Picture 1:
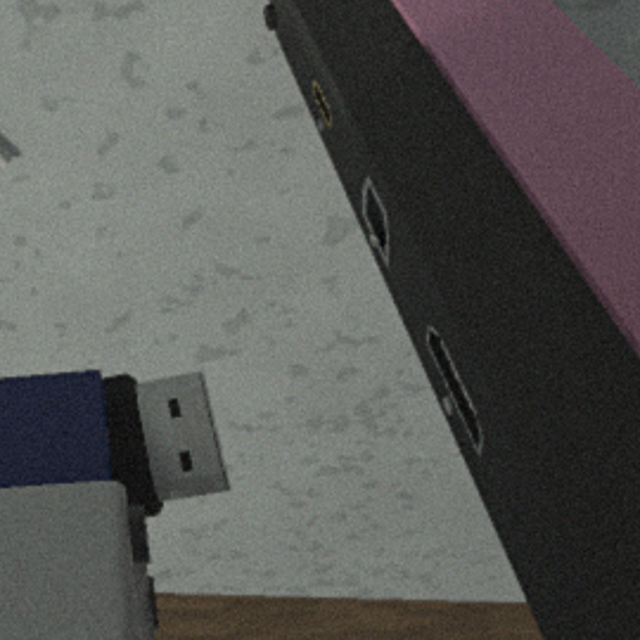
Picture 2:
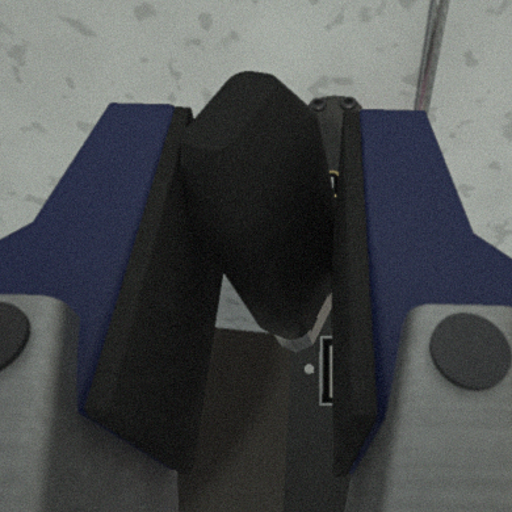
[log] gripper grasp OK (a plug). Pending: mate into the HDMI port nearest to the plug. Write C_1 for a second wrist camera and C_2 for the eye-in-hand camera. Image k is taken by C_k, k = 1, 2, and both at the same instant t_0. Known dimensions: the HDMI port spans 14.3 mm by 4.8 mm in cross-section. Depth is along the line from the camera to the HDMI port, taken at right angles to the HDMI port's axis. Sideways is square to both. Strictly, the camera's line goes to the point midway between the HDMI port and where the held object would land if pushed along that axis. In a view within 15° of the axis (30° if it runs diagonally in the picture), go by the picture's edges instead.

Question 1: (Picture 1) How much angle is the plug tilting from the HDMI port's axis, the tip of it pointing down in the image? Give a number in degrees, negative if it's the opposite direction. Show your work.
Tip at (215, 429)
10 mm back along its center line: (139, 442)
If it were straight, that would be at (137, 438)
The difference has a component of 4.8 px down in the image
At about 8.61 px/mm, that's 4.8 / 8.61 = 0.6 mm
Its tail end leans asin(0.6 / 10) = 3° that way, so its tip points up in the image
Answer: -3

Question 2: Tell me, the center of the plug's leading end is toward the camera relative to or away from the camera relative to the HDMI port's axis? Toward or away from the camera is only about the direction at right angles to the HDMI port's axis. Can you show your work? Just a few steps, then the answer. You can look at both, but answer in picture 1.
Picture 1: tip at (215, 429), HDMI port at (453, 382)
Picture 2: tip at (314, 313), HDMI port at (333, 369)
Let g be the gap along the axis, d the offset away from picture 1's camera, and s the offset downward in picture 1
s ≈ 2.0 mm
In picture 1 it looks 28.3 mm out along the axis: 0.96 g + 0.26 d = 28.3
In picture 2 it looks -2.3 mm across the axis (right is positive): -0.84 d - 0.54 s = -2.3
Solving: g = 29.1 mm, d = 1.5 mm
Answer: away

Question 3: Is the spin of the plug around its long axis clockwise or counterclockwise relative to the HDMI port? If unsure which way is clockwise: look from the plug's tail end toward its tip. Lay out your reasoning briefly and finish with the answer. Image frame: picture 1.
Across its tip, its midline runs from (201, 371) to (230, 490)
Matched to the HDMI port, that would run from (205, 378) to (226, 485)
So it's rolled about 25° clockwise
Answer: clockwise

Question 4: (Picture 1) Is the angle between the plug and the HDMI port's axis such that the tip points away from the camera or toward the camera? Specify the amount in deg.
toward, 6°

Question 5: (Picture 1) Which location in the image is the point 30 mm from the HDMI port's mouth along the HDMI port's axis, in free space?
(204, 413)

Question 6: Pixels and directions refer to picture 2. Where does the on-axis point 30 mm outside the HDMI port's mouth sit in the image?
(328, 304)

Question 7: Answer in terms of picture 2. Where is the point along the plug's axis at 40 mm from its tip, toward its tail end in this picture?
(232, 110)

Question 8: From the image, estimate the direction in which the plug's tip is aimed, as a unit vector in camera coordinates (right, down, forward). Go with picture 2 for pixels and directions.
[0.18, 0.56, 0.81]

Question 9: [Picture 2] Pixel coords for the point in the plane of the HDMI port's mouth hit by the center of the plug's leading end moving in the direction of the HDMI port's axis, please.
(322, 373)

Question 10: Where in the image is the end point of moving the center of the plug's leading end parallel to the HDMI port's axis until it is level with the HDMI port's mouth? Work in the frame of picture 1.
(455, 400)

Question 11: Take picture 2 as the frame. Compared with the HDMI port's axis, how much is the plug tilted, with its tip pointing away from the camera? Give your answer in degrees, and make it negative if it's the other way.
-1
